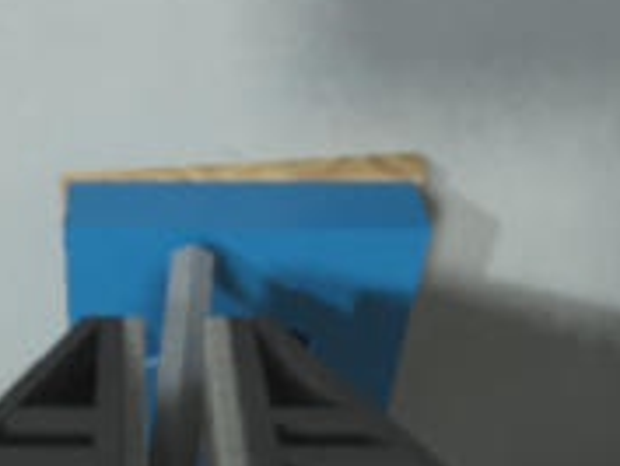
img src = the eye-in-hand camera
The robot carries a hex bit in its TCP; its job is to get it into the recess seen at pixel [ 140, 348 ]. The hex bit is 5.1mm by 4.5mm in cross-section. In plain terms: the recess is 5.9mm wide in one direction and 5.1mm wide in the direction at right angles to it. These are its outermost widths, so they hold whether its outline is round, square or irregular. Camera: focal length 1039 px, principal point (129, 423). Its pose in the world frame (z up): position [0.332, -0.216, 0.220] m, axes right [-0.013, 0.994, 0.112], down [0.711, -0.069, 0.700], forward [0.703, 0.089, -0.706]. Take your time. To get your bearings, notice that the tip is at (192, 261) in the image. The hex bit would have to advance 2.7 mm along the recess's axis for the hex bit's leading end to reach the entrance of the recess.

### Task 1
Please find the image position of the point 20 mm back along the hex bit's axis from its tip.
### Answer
(180, 384)
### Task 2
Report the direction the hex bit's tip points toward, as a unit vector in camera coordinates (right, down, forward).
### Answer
[0.10, -0.70, 0.70]
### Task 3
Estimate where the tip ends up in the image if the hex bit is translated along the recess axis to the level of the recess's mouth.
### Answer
(191, 246)
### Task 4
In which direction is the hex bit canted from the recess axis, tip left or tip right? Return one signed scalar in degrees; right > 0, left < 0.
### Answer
5
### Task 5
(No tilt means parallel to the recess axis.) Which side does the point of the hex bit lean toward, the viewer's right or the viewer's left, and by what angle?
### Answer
The viewer's right, 5°
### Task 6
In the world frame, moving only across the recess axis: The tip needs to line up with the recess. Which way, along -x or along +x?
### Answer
+x
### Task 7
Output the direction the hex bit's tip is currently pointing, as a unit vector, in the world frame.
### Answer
[-0.01, 0.21, -0.98]
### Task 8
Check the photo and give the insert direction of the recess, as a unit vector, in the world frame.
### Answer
[0.00, 0.12, -0.99]
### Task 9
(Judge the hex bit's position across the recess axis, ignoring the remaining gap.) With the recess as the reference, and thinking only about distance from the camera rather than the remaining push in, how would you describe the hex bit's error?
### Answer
Closer to the camera than the target
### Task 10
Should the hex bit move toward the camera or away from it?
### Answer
away
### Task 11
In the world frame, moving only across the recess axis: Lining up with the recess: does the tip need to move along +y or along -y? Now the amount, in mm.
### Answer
5.4 mm -y
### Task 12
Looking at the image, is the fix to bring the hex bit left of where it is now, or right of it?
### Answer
The fix is to bring it left.
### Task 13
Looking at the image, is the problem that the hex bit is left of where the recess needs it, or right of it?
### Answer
It's right of it.
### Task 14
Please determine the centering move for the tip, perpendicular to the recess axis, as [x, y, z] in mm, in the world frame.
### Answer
[15.1, -5.4, -0.7]
